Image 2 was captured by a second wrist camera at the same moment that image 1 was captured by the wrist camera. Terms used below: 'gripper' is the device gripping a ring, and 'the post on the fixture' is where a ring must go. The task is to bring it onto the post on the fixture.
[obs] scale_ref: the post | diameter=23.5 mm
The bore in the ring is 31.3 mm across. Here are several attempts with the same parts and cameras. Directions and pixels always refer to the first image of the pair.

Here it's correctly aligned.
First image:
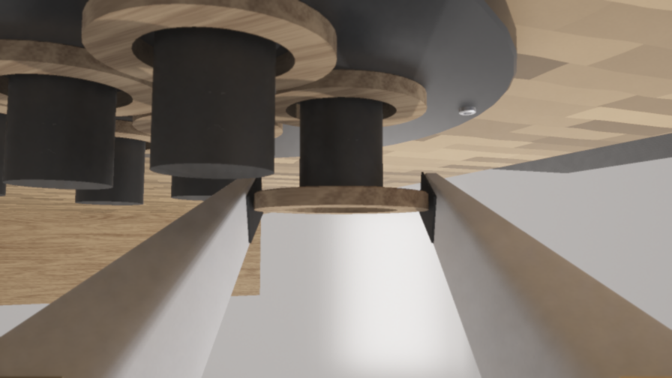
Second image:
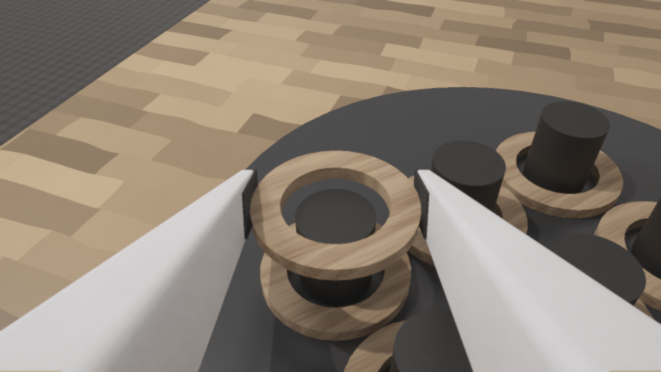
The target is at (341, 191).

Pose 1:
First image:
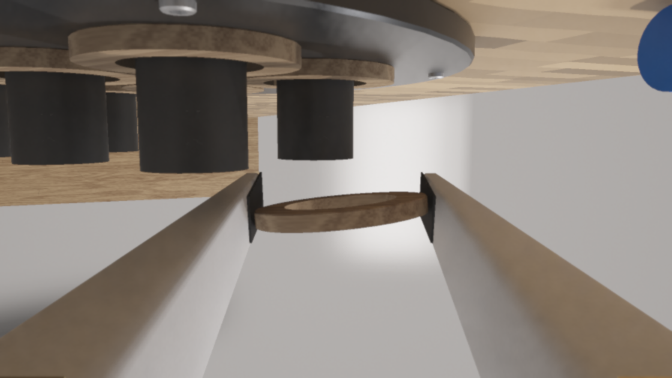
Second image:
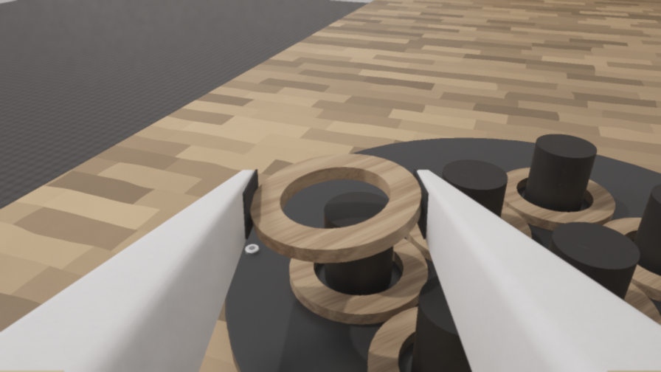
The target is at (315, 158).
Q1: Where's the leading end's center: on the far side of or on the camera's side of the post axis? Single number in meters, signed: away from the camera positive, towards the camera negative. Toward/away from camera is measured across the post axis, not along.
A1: -0.0169

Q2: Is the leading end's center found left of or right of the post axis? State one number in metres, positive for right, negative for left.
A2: 0.0072

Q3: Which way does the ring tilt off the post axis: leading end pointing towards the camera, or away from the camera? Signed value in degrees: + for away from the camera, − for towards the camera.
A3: 3

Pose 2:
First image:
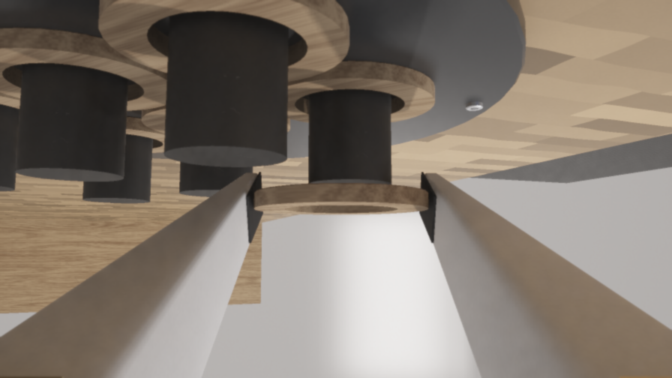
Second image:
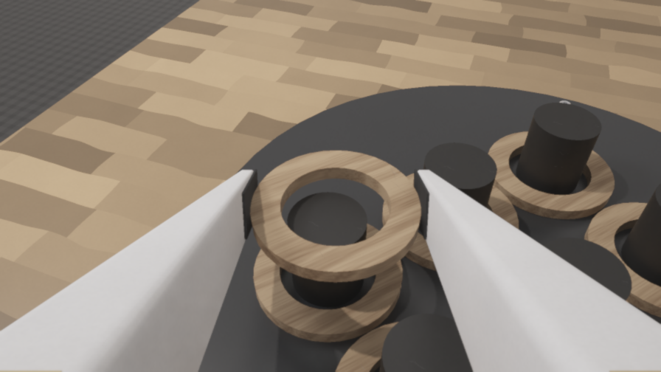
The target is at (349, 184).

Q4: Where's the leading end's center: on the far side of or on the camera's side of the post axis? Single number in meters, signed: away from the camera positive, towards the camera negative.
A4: -0.0005

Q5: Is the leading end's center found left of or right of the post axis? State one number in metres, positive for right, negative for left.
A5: -0.0024

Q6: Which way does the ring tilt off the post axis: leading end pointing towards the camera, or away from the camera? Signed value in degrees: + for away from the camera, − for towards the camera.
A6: 0

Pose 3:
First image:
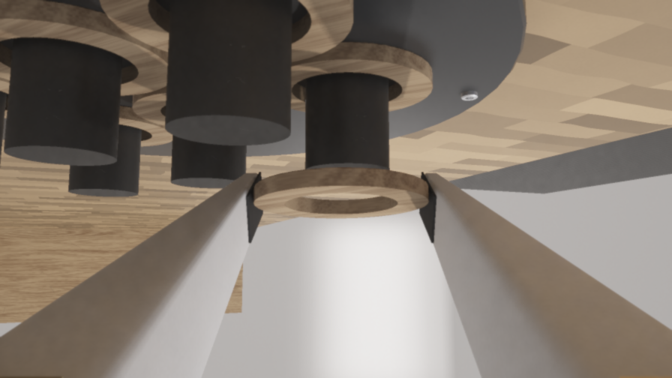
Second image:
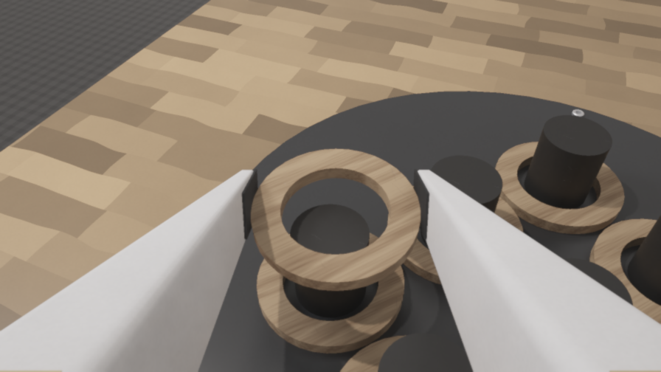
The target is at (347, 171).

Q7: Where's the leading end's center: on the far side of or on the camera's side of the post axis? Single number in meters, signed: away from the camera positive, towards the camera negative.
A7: 0.0015

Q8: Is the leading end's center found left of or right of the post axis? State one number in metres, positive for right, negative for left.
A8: -0.0018

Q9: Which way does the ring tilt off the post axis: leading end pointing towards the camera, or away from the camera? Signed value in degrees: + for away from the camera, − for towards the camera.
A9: 5

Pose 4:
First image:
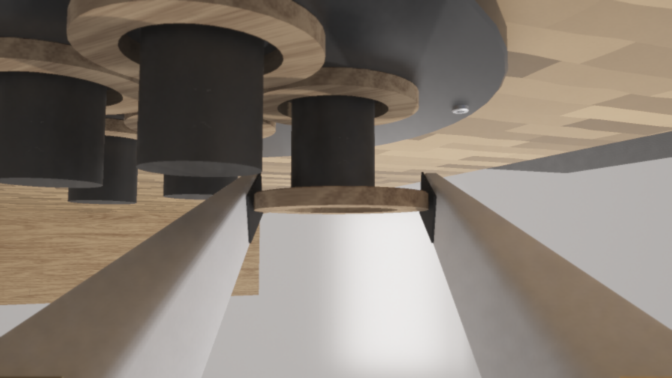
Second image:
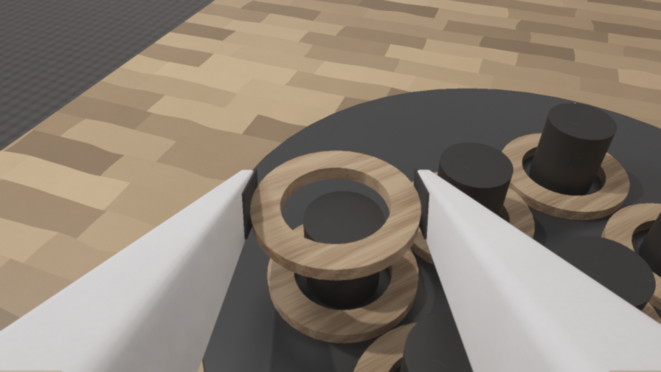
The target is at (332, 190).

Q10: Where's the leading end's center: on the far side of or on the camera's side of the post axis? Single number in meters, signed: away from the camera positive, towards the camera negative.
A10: 0.0006

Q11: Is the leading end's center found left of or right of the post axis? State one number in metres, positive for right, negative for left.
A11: 0.0023

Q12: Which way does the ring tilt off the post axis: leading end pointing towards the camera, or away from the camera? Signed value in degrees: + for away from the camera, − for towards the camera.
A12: 0

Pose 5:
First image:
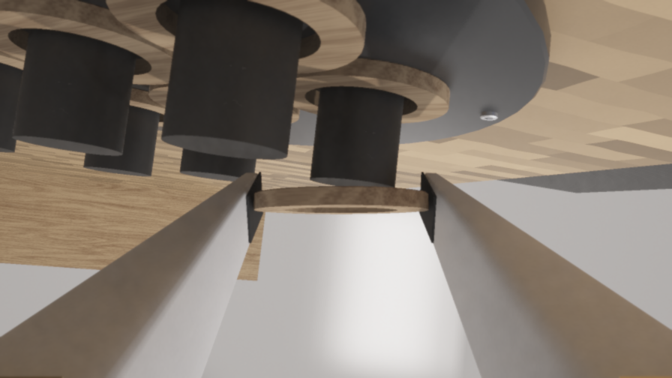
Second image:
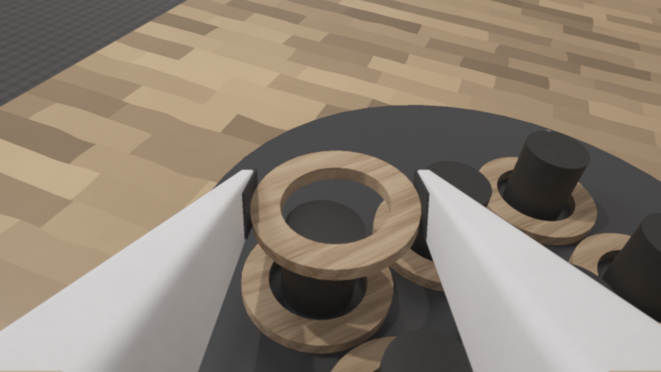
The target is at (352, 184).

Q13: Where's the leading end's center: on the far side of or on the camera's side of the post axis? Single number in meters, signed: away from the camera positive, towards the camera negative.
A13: 0.0030

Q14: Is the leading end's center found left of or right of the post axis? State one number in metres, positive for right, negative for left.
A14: -0.0027

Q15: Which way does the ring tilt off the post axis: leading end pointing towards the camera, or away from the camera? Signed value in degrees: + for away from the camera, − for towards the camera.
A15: 1
